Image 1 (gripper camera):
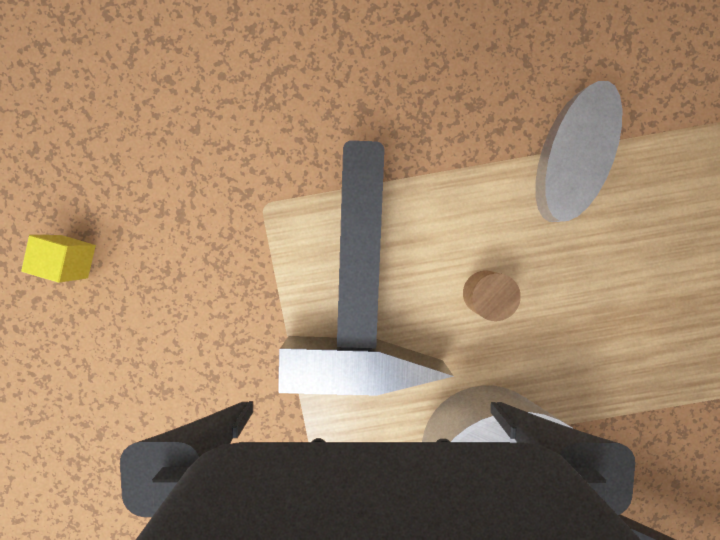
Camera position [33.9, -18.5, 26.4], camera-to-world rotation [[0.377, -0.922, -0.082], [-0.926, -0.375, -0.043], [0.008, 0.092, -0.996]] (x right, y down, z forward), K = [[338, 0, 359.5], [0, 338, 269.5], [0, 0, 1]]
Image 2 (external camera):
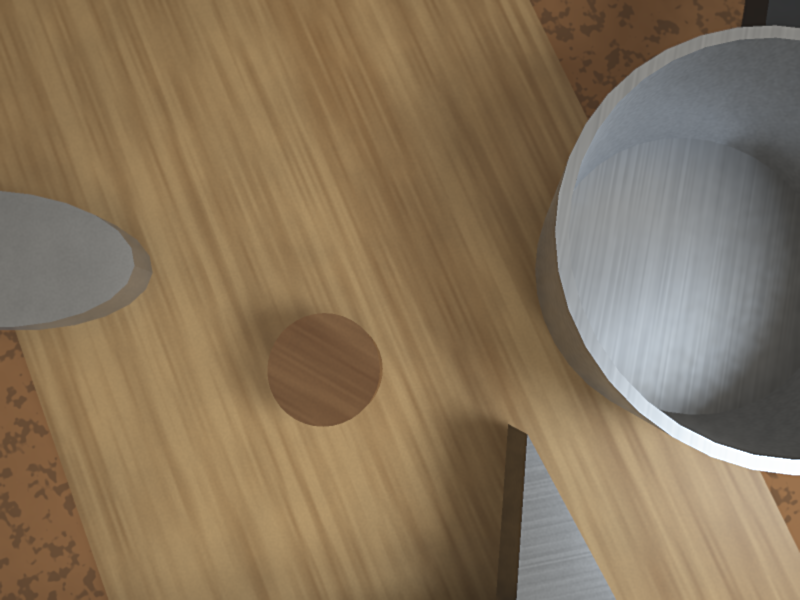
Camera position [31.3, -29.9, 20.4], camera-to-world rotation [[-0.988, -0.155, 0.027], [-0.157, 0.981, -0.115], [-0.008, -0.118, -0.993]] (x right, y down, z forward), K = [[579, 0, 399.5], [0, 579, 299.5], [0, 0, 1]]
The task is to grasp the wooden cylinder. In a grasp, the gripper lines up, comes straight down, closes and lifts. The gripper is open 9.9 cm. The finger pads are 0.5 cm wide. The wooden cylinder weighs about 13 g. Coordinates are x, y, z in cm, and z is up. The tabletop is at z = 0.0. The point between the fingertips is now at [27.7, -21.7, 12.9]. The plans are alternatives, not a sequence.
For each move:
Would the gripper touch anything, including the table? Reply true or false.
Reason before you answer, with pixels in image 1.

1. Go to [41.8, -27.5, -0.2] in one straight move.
Path of the gripper's tip: [372, 406] to [502, 187]
Height above the table: 12.9 cm to -0.2 cm
After 17.7 cm, a finger hits the oval steel block at [563, 205].
Answer: true

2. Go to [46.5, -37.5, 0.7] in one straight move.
Path of the gripper's tip: [372, 406] to [654, 178]
Height above the table: 12.9 cm to 0.7 cm
After 25.9 cm, a finger hits the oval steel block at [577, 182].
Answer: true
